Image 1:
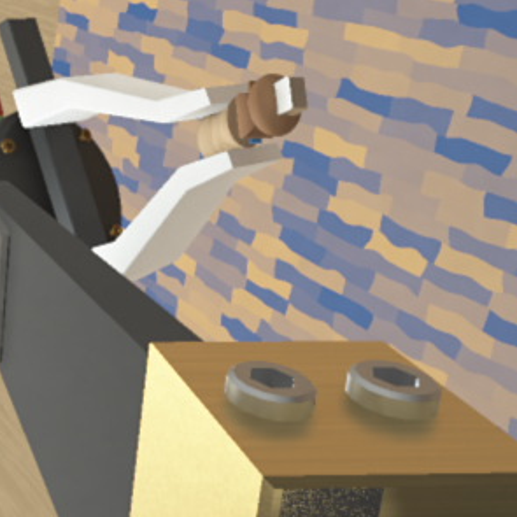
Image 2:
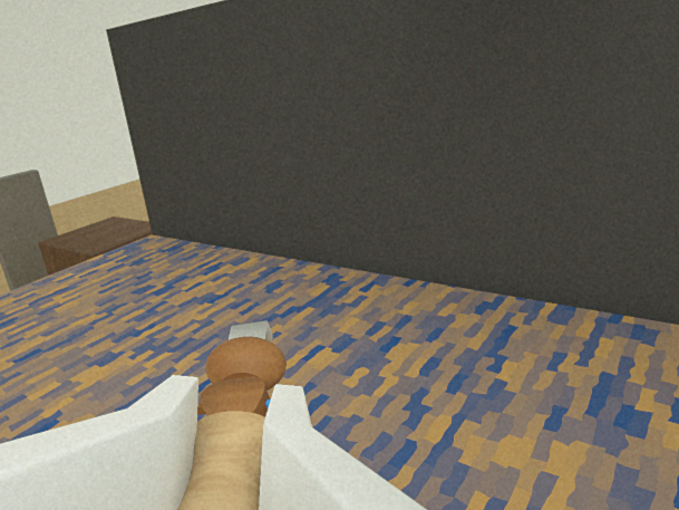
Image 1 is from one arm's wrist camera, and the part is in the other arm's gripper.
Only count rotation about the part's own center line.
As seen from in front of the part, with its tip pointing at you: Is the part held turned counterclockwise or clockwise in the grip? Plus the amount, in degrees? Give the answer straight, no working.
15 deg clockwise
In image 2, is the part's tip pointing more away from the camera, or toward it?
Away
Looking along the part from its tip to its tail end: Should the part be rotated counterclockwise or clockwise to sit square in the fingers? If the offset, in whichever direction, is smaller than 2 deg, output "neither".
Counterclockwise
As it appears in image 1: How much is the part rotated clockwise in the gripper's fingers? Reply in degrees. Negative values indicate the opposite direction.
15
